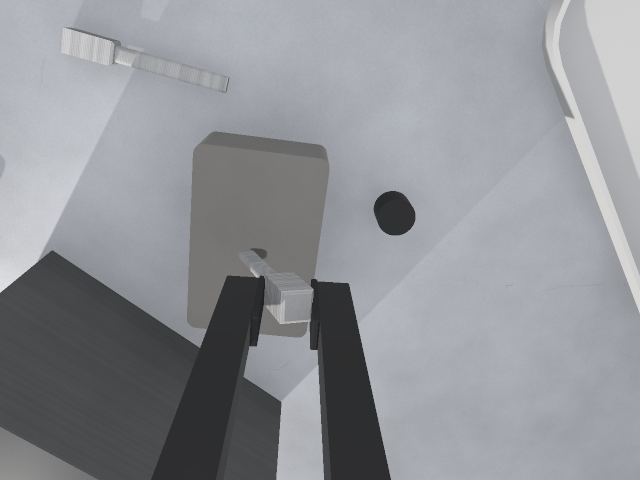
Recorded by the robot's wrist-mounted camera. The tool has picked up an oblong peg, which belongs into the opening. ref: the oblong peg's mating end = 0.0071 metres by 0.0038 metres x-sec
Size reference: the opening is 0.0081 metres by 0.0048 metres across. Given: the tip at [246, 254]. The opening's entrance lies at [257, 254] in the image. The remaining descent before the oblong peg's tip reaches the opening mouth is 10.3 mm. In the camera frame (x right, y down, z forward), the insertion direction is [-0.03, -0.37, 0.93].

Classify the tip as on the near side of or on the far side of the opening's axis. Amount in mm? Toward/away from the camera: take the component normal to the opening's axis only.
3 mm to the near side
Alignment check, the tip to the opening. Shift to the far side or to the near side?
Far side
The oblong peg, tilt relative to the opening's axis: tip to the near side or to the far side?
Far side
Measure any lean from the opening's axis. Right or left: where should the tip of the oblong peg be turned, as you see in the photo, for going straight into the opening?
right
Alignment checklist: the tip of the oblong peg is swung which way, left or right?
left
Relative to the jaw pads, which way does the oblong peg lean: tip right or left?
Left
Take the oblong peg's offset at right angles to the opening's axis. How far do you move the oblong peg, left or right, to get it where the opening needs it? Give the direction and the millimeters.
5 mm right
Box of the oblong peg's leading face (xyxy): [238, 249, 254, 258]
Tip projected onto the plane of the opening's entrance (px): [249, 244]
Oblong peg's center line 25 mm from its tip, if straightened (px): [238, 281]
